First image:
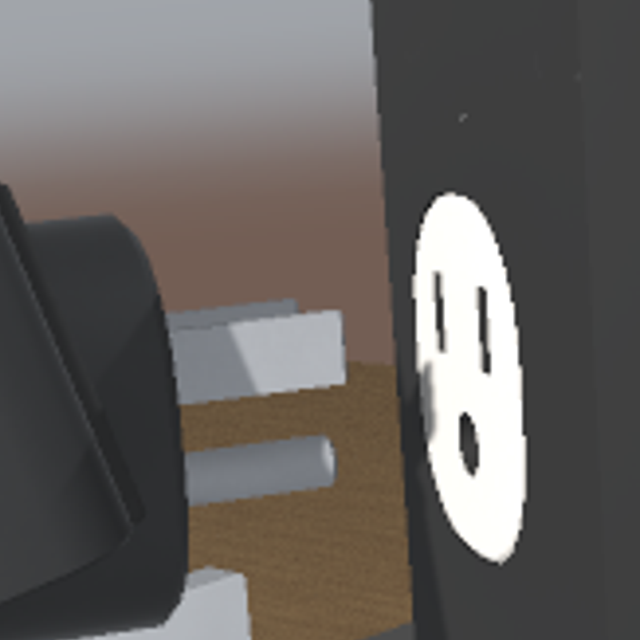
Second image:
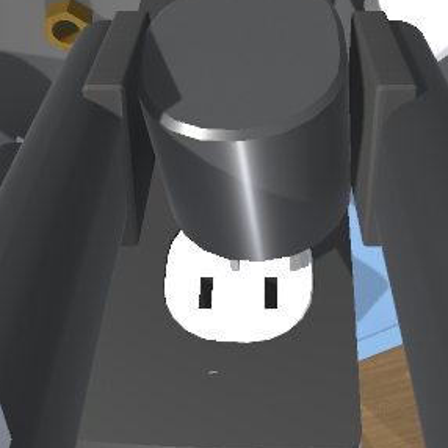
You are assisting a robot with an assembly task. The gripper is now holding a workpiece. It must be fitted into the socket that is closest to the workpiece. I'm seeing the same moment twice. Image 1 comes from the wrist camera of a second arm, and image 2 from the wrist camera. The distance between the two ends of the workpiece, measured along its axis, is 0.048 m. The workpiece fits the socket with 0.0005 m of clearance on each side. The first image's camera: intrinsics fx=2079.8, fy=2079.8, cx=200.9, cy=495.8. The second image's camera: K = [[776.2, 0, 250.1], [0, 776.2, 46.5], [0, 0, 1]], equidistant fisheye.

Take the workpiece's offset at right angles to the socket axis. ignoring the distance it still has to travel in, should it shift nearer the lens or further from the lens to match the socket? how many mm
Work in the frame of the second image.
nearer the lens, 0.7 mm
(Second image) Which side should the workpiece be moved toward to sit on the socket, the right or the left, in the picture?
left
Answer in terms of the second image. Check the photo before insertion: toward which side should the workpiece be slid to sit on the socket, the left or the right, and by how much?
The left, 6.3 mm
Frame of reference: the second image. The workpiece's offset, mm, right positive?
6.3 mm
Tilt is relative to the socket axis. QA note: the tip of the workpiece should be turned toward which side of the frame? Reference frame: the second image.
Left
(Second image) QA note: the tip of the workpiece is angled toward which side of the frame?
Right
